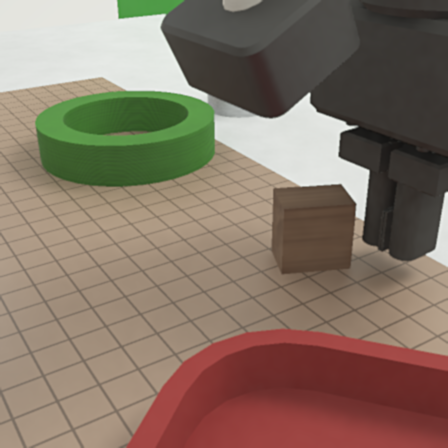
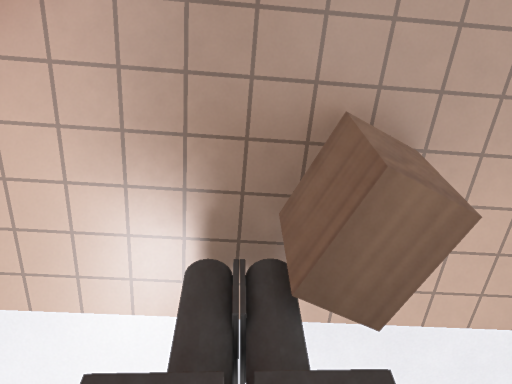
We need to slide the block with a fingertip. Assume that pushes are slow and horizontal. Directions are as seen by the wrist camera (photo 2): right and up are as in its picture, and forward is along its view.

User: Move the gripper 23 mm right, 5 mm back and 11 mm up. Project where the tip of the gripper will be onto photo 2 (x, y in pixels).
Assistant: (336, 255)

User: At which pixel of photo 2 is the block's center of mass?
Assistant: (361, 215)

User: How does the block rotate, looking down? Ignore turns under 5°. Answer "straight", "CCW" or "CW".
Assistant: CCW

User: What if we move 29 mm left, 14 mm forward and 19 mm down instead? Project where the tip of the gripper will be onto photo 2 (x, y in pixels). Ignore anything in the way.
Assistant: (137, 353)

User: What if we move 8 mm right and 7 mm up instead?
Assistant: (272, 269)

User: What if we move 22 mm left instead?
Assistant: (151, 296)
